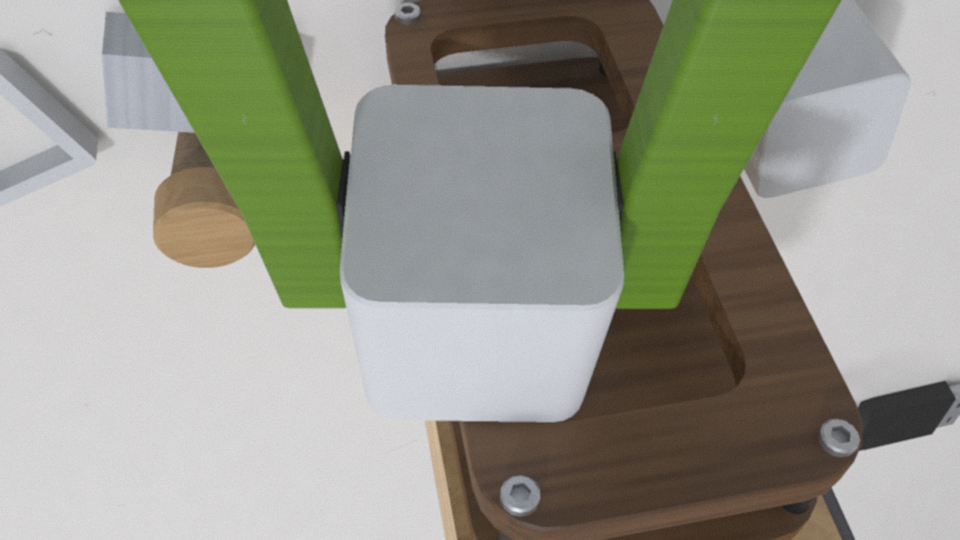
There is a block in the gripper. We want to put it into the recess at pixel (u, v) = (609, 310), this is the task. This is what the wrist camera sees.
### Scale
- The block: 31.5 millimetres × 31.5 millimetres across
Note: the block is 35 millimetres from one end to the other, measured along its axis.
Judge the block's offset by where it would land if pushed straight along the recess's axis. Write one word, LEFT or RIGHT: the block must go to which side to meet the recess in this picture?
RIGHT
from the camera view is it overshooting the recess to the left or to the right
to the left
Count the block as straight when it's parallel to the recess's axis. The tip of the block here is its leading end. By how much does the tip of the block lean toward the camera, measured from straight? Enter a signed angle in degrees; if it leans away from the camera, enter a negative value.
-7°
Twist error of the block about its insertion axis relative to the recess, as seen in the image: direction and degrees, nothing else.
clockwise 11°
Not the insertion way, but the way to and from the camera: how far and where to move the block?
7.0 mm farther from the camera
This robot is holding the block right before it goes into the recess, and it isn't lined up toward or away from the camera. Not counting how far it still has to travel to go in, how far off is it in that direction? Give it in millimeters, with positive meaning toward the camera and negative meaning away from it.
+7.0 mm
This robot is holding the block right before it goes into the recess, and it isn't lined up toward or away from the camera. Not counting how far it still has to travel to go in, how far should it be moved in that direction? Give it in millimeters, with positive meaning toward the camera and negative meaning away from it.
-7.0 mm
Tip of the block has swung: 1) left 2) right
1
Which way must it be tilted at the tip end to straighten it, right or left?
right
